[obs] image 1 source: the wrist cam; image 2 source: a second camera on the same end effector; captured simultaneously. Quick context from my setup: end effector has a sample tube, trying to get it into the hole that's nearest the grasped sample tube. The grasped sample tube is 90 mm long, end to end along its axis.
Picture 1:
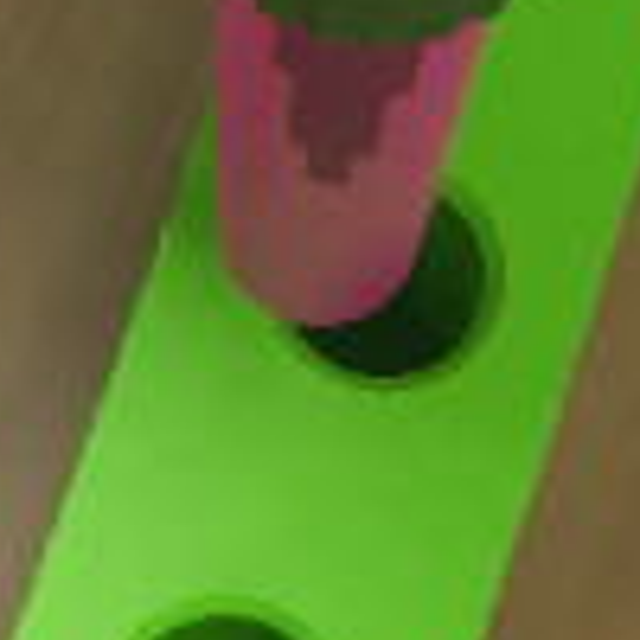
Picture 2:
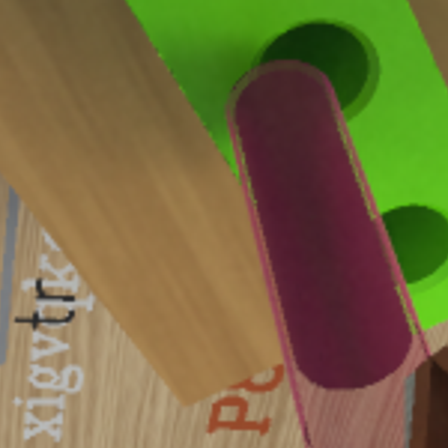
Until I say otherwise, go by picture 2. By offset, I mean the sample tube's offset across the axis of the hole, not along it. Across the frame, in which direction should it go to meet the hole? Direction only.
right

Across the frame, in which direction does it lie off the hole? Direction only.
left
